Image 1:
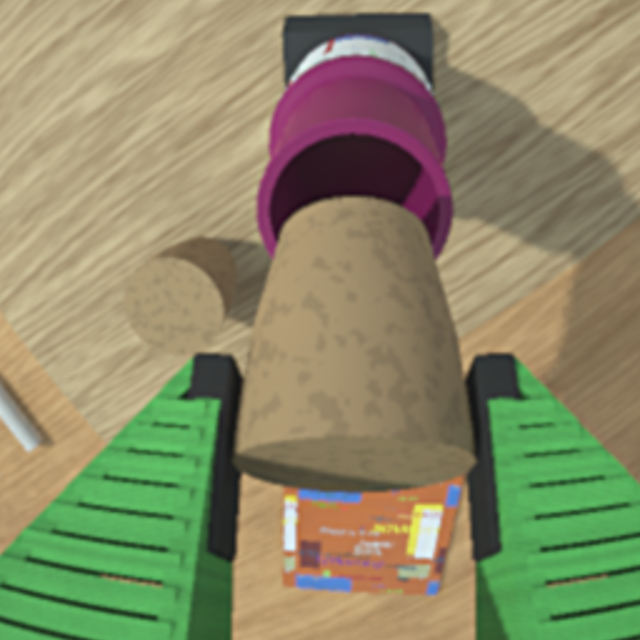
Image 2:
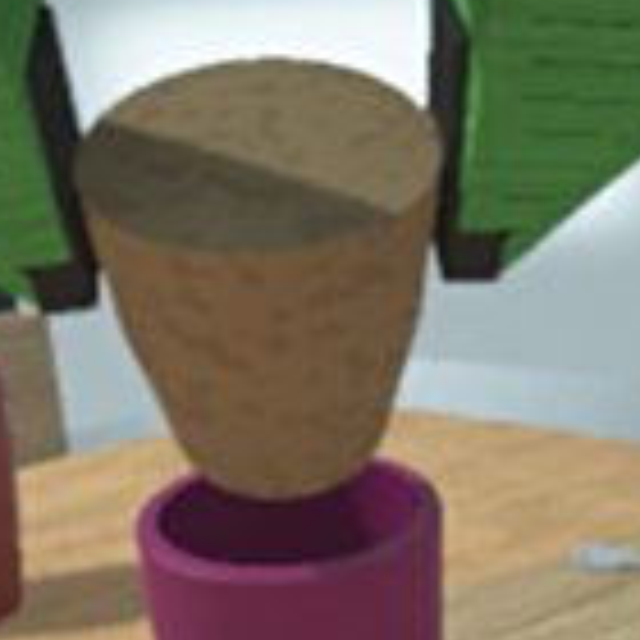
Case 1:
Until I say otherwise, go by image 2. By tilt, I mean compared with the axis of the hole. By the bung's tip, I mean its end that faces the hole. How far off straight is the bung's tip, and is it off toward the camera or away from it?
28°, away from the camera
